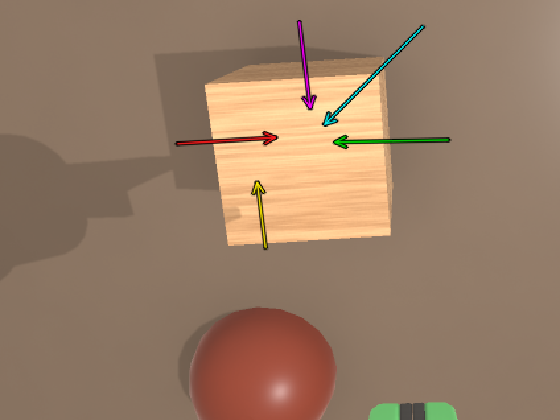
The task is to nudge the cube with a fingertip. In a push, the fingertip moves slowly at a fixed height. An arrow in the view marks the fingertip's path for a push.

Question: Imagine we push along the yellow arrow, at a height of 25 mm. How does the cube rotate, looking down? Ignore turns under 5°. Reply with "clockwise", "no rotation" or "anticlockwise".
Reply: clockwise
